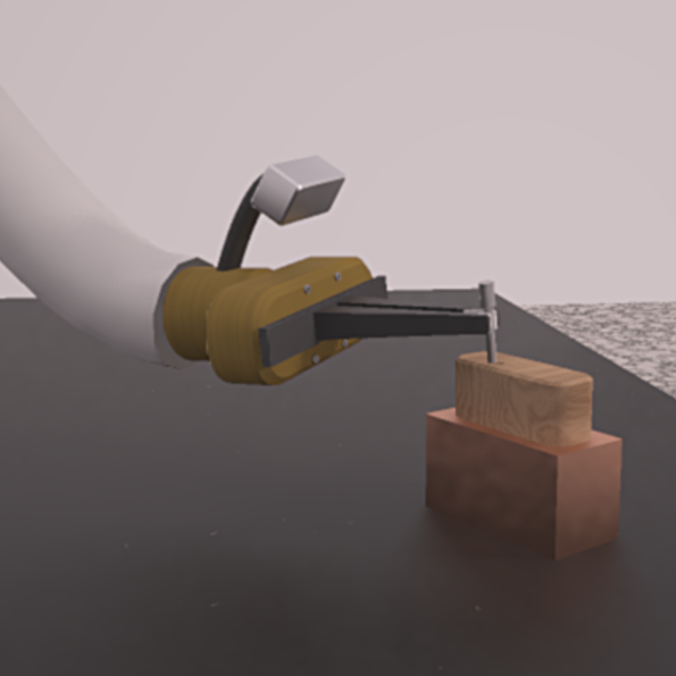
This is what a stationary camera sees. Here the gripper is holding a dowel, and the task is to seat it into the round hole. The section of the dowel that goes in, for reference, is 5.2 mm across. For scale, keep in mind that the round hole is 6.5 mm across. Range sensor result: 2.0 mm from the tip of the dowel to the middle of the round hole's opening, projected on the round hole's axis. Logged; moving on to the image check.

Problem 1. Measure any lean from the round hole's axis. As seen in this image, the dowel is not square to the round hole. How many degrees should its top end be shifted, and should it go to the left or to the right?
5 degrees, to the right
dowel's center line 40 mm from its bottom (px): [486, 291]
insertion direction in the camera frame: [-0.02, 0.99, 0.15]
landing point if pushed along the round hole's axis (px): [492, 365]
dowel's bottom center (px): [492, 362]
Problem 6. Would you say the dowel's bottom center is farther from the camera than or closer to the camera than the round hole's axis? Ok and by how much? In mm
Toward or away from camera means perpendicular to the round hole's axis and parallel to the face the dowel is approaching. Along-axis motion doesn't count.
Unclear from this view: probably between 19 mm closer and 1 mm closer. I'd look again from closer, or from another side.
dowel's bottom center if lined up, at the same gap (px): [498, 359]
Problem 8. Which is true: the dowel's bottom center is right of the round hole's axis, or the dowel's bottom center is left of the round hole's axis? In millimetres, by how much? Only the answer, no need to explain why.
left, 3 mm
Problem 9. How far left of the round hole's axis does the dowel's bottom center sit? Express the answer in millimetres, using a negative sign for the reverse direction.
3
